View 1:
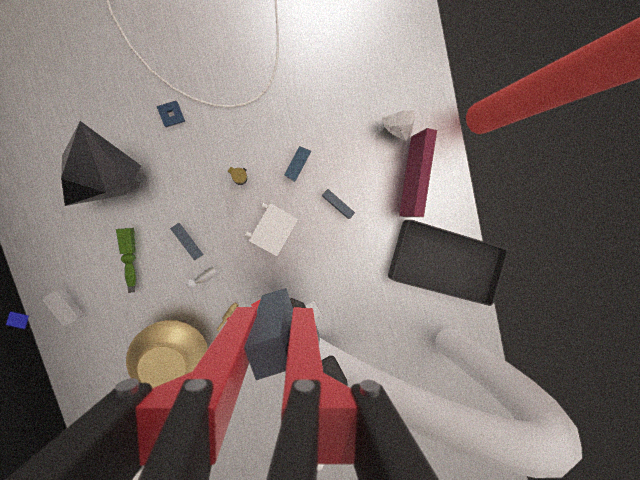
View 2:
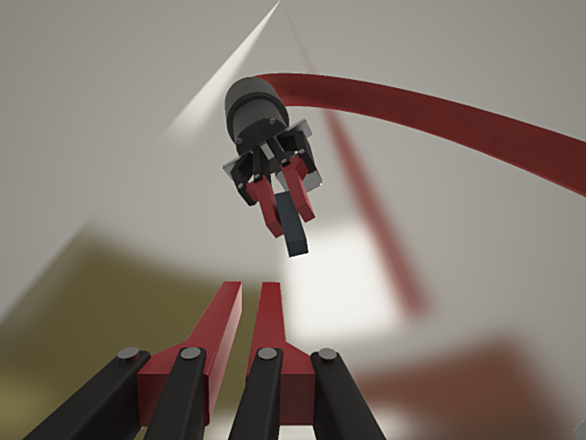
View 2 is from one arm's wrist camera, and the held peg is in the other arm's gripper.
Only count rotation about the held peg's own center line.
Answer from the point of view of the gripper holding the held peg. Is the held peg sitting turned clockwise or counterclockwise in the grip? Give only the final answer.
counterclockwise

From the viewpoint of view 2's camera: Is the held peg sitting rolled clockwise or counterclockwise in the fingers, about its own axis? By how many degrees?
18.3° clockwise

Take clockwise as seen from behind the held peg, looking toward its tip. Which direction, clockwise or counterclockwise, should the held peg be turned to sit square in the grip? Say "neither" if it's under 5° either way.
clockwise

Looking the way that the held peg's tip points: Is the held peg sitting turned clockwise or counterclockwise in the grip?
counterclockwise

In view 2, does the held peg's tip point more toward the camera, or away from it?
toward
